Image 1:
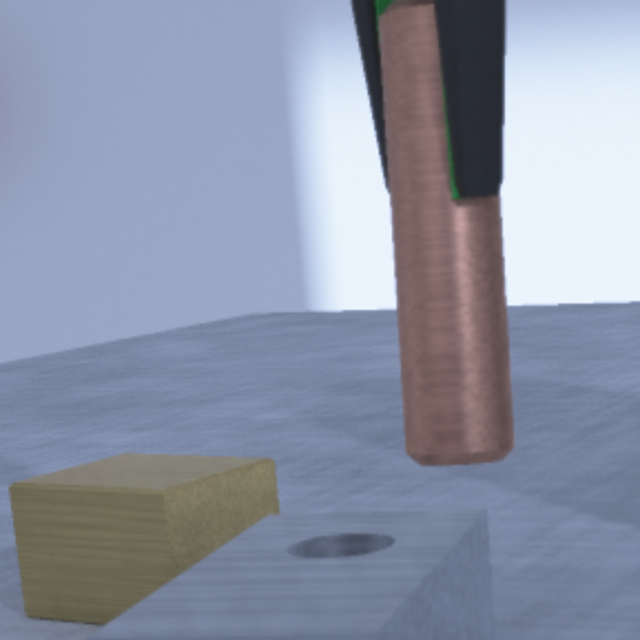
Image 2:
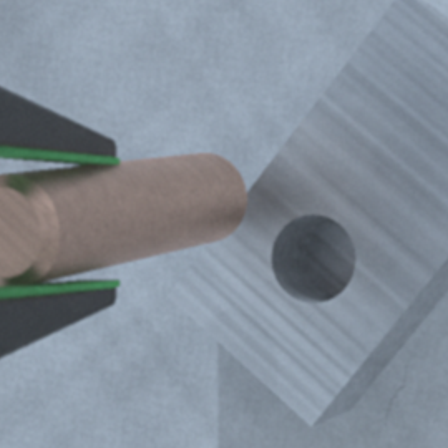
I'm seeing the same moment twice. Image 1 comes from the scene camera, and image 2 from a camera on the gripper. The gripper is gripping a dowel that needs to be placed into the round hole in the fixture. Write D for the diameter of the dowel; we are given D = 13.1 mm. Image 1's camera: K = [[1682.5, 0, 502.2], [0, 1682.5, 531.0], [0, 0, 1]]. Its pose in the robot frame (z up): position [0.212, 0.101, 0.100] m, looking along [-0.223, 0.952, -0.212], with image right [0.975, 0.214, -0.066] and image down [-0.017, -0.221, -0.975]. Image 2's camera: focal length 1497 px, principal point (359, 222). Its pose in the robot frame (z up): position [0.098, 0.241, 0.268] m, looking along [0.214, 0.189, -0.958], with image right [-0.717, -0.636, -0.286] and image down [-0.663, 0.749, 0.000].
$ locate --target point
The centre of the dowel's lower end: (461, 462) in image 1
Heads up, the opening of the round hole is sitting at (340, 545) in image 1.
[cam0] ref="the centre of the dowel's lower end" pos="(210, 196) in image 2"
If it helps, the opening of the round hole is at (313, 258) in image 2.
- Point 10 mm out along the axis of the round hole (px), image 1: (333, 464)
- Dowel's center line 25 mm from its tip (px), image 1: (448, 251)
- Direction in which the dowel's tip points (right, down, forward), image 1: [0.06, 0.99, 0.11]
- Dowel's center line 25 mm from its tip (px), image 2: (126, 211)
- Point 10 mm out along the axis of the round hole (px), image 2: (291, 260)
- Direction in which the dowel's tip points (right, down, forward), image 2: [0.34, -0.09, 0.94]
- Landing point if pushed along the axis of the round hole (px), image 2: (234, 197)
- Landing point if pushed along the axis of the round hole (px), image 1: (466, 540)
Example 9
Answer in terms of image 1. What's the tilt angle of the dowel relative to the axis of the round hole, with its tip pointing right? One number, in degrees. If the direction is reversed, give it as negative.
-1
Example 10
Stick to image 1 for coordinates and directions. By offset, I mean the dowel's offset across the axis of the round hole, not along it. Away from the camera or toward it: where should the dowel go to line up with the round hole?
Away from it
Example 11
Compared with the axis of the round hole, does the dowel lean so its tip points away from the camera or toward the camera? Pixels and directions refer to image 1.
Toward
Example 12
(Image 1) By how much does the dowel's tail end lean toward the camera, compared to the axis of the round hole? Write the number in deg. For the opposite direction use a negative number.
-6
